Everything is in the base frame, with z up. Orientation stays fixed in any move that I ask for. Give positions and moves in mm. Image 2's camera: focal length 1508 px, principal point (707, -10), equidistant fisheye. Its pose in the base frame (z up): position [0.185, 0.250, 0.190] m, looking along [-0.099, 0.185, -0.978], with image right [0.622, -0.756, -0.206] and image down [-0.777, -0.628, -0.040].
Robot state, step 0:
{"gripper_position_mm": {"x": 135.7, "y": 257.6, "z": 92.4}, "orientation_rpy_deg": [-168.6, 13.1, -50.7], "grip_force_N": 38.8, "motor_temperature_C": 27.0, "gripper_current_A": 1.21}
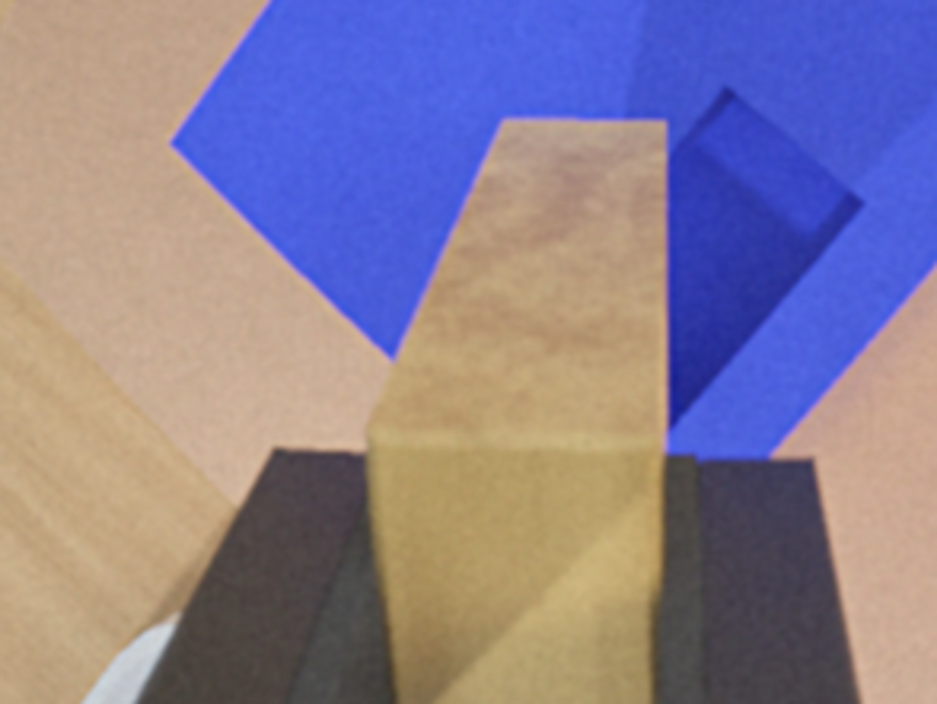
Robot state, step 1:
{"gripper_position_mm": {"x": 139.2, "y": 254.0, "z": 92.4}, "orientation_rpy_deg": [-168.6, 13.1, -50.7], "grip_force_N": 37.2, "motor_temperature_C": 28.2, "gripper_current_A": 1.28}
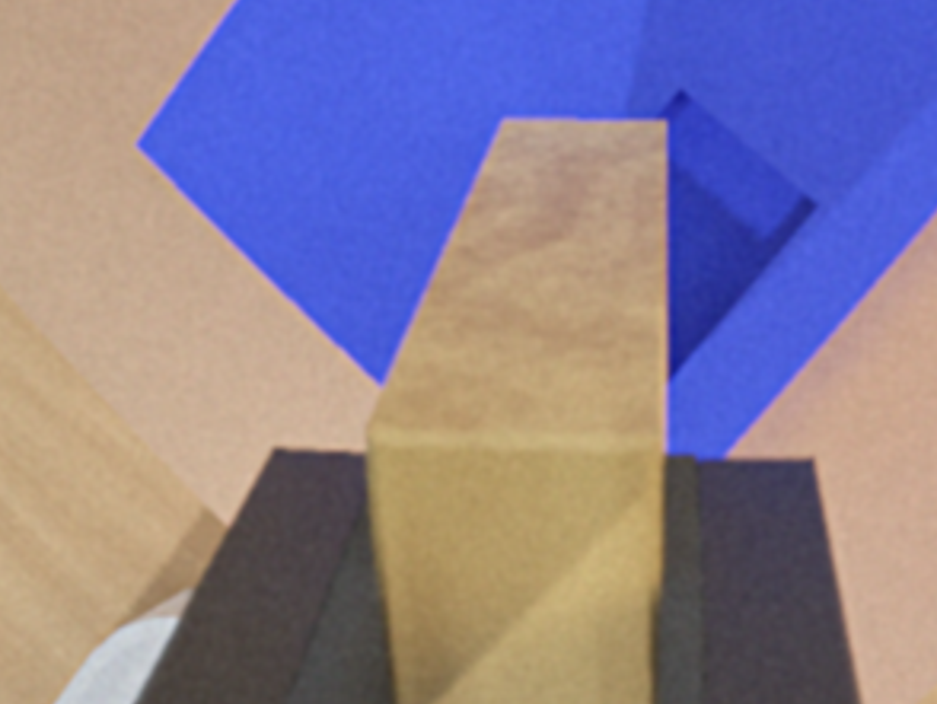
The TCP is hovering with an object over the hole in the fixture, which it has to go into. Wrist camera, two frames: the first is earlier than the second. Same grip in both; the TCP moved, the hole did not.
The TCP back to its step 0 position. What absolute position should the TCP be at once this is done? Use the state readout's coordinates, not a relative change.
{"x": 135.7, "y": 257.6, "z": 92.4}
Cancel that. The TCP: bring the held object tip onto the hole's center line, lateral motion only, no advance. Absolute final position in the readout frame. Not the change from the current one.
{"x": 141.6, "y": 249.3, "z": 92.4}
